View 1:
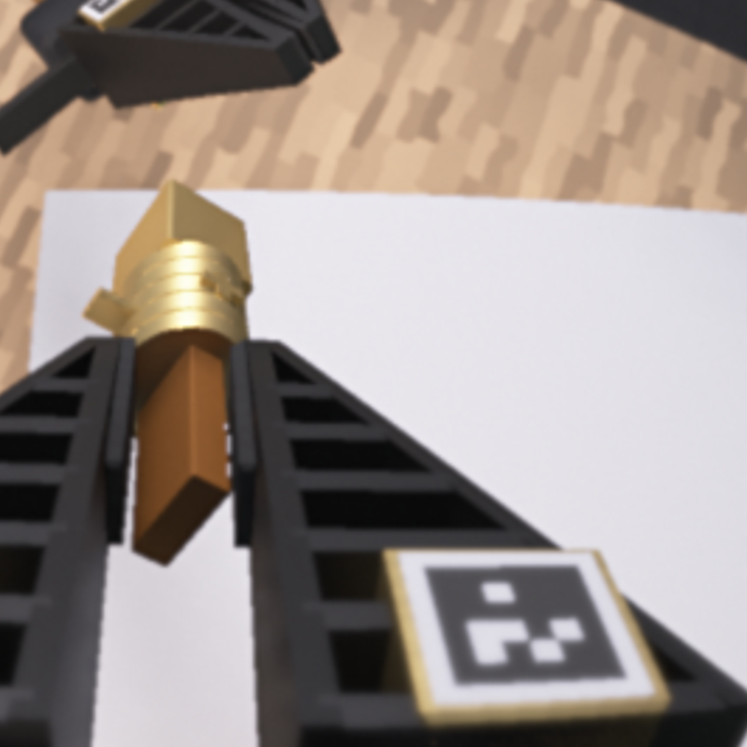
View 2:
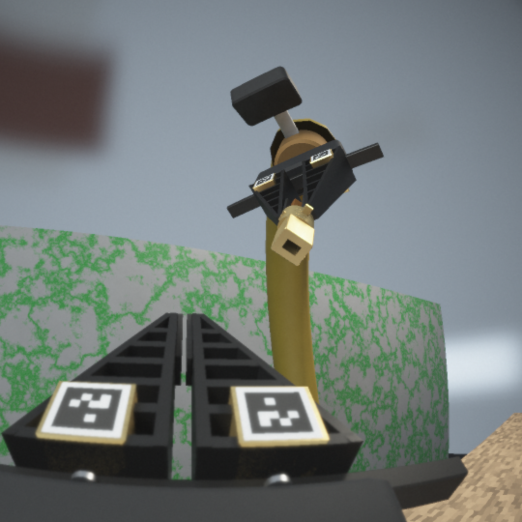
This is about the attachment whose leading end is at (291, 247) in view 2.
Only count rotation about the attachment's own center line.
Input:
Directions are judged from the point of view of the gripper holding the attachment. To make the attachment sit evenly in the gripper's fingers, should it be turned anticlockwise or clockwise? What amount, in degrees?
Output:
Anticlockwise, 32°

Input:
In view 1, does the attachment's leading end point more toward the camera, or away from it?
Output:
Away
